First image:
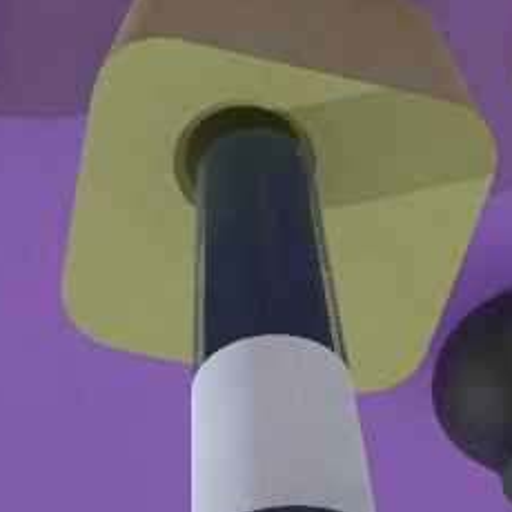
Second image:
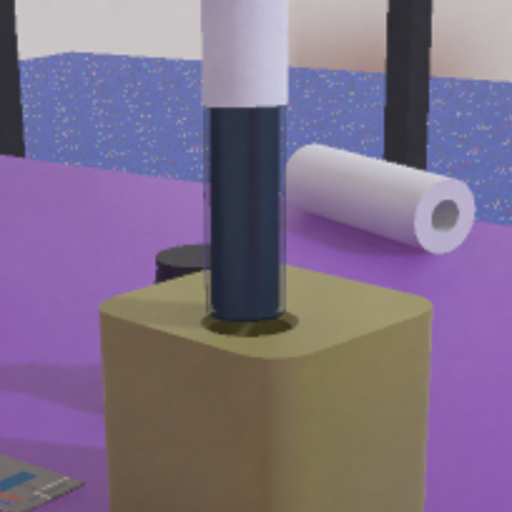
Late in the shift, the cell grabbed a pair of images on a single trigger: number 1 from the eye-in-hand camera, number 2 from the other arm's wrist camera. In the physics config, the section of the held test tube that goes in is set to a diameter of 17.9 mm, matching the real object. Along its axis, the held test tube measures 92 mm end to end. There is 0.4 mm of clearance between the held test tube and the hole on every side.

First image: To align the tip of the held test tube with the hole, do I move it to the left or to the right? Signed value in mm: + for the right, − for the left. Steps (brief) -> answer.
Tip at [255, 174], hole at [244, 165]
Gap along the axis ≈ 1.0 mm
Pushed straight in, it lands at [255, 171]
Its miss has a component of 11.5 px to the right
Scale that way ≈ 6.56 px/mm
Offset = 11.5 / 6.56 = 1.8 mm
Answer: -1.8

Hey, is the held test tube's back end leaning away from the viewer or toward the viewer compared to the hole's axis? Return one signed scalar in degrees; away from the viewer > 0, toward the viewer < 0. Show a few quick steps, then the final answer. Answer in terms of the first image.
If it were straight, the held test tube would be seen about 27° from end-on
It's seen about 33° from end-on
Its back end leans 33 - 27 = 6° away from the viewer, so its tip points toward the viewer
Answer: 6

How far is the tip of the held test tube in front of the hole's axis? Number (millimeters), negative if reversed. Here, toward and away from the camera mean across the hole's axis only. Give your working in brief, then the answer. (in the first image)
The first image: tip at [255, 174], hole at [244, 165]
The second image: tip at [245, 315], hole at [249, 321]
Let g be the gap along the axis, d the offset away from the first image's camera, and s the offset to the right in the first image
s ≈ 1.8 mm
In the first image it looks 1.3 mm out along the axis: 0.45 g + 0.89 d - 0.01 s = 1.3
In the second image it looks 1.5 mm out along the axis: 0.95 g + 0.25 d + 0.17 s = 1.5
Solving: g = 1.0 mm, d = 1.0 mm
Answer: -1.0

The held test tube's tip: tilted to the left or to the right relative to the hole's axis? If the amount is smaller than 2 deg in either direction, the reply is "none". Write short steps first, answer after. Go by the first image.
Tip at [255, 174]
50 mm back along its center line: [274, 420]
If it were straight, that would be at [250, 390]
The difference has a component of 25.4 px to the right
At about 9.37 px/mm, that's 25.4 / 9.37 = 2.7 mm
Its back end leans asin(2.7 / 50) = 3° that way, so its tip points to the left
Answer: left

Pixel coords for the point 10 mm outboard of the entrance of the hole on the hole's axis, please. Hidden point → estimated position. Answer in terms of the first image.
[242, 197]

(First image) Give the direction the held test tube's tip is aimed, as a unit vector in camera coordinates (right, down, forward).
[-0.11, -0.43, 0.89]

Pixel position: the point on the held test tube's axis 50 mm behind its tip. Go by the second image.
[244, 84]

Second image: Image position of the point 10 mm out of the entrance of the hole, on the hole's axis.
[249, 278]

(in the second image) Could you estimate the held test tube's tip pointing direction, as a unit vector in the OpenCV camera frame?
[0.03, 0.96, 0.28]

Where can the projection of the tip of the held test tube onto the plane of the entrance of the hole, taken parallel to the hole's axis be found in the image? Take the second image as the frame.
[245, 319]

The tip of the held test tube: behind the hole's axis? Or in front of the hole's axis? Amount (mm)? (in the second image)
behind, 1.8 mm
